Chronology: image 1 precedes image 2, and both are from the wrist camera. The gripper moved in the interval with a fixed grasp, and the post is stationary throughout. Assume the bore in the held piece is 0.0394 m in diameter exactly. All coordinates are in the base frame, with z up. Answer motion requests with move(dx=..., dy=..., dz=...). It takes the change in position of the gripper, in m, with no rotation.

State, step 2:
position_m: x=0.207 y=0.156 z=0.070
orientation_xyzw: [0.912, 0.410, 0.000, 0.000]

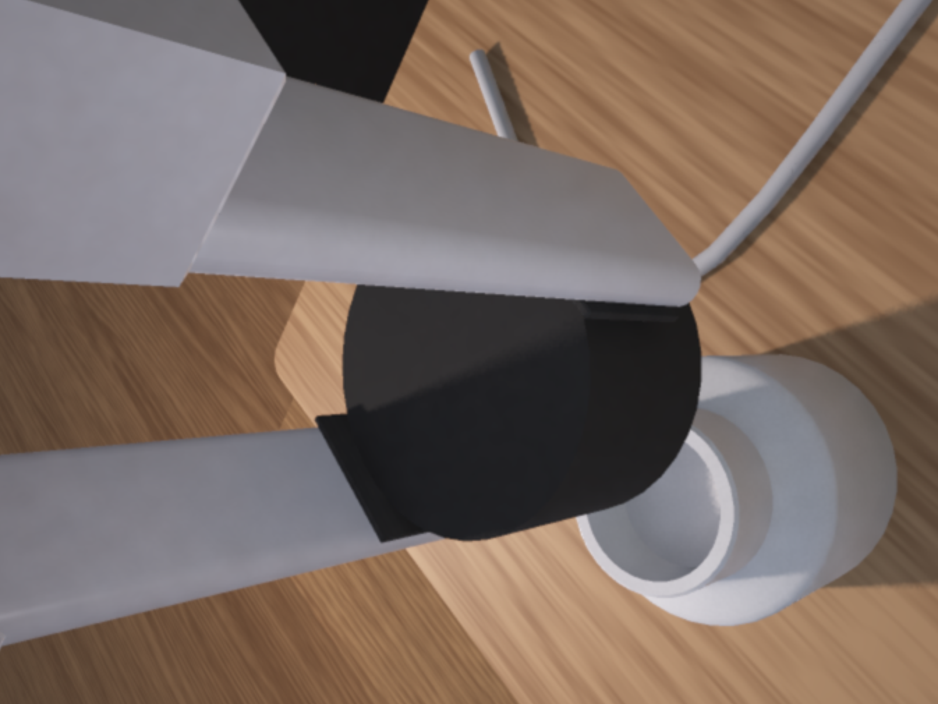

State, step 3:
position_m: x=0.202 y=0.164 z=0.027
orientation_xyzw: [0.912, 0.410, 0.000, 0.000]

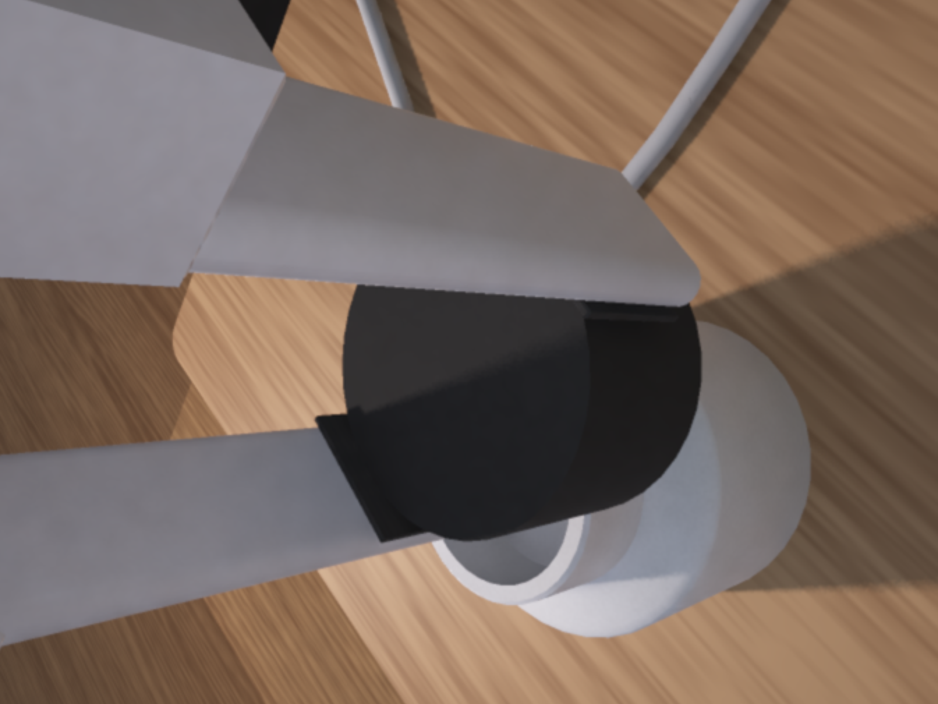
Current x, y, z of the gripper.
x=0.202 y=0.164 z=0.027

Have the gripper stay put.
move(dx=0.000, dy=0.000, dz=0.000)

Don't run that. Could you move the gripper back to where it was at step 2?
move(dx=0.005, dy=-0.008, dz=0.043)
